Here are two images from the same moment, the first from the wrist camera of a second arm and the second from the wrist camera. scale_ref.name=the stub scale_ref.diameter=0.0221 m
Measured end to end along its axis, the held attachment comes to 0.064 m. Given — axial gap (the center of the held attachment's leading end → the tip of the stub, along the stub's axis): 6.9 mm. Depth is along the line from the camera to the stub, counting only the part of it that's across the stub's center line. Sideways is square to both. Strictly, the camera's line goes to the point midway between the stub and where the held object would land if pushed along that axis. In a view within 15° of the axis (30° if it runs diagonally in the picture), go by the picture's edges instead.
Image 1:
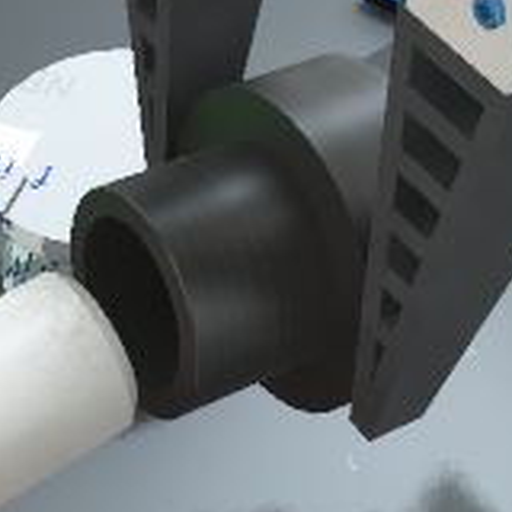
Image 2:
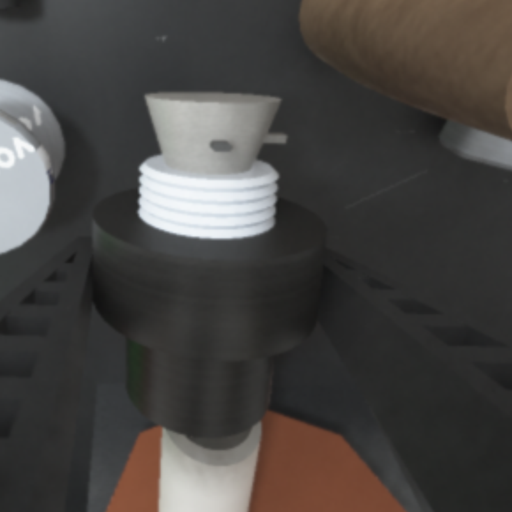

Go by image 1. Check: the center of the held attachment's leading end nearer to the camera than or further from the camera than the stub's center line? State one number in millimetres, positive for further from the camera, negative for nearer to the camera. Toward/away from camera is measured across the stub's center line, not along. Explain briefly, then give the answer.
Image 1: leading end at (130, 303), stub at (99, 341)
Image 2: leading end at (195, 383), stub at (212, 411)
Let g be the gap along the axis, d the offset away from image 1's camera, and s the offset downward in image 1
s ≈ -2.2 mm
In image 1 it looks 5.8 mm out along the axis: 0.97 g - 0.25 d = 5.8
In image 2 it looks -4.2 mm across the axis (right is positive): -0.77 d + 0.64 s = -4.2
Solving: g = 6.9 mm, d = 3.6 mm
Answer: 3.6
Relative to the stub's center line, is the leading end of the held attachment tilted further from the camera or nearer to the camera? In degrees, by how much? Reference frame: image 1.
nearer, 10 degrees
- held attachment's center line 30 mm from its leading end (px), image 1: (314, 232)
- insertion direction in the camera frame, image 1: [-0.79, 0.40, -0.46]
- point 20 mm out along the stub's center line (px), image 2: (219, 345)
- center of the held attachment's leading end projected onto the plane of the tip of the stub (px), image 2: (194, 404)
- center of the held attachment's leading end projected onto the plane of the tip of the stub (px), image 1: (84, 330)
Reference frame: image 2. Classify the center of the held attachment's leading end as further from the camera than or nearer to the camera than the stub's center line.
further
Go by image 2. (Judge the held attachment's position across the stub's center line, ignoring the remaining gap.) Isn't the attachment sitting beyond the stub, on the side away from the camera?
Yes
